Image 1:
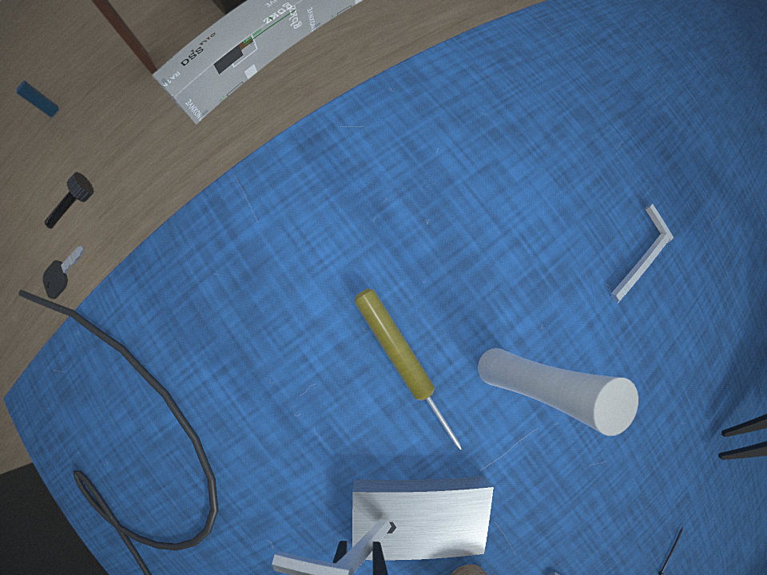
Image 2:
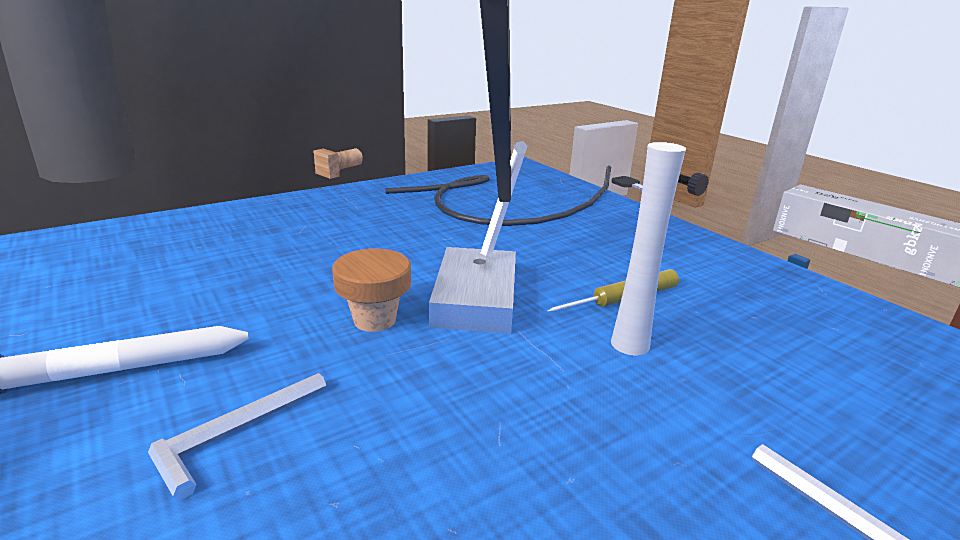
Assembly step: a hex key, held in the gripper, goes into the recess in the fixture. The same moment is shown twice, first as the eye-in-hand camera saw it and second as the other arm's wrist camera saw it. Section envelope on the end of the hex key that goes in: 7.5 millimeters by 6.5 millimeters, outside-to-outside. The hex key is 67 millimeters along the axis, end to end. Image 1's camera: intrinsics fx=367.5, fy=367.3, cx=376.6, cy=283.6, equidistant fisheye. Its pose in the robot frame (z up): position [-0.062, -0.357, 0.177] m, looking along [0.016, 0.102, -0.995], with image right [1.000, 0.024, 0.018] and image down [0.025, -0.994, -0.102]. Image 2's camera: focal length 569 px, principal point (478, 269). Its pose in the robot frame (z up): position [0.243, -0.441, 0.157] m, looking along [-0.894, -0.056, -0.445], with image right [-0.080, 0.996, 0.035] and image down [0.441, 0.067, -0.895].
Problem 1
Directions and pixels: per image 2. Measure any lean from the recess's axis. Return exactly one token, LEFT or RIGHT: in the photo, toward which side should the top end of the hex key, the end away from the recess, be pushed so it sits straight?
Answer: LEFT
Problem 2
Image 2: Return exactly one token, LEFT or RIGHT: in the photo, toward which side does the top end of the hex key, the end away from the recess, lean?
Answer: RIGHT
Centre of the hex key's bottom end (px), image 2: (485, 255)
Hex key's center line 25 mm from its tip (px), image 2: (499, 214)
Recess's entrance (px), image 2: (479, 261)
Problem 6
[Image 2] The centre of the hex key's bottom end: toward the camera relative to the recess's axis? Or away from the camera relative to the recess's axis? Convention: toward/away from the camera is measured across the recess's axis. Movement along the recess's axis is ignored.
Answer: Away
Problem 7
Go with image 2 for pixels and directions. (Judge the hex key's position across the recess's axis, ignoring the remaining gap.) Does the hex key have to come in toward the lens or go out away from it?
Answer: in
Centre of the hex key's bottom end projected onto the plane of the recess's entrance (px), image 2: (485, 260)
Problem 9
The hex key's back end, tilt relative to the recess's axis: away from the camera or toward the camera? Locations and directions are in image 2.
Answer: Away
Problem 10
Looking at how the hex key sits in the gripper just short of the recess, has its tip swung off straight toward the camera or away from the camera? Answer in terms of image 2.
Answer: Its tip has swung 15° toward the camera.
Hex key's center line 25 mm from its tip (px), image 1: (370, 541)
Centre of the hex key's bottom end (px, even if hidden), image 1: (383, 525)
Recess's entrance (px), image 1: (388, 527)
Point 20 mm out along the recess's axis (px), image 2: (480, 229)
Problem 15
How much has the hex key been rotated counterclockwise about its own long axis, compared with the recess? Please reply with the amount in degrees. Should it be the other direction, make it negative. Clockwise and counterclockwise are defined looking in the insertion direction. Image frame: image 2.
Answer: 1
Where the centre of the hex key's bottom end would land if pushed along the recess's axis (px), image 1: (383, 522)
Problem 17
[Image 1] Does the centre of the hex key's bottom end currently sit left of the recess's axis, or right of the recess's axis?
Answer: Left
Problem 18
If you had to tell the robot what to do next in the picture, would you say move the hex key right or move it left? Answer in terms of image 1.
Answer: I'd say move it right.
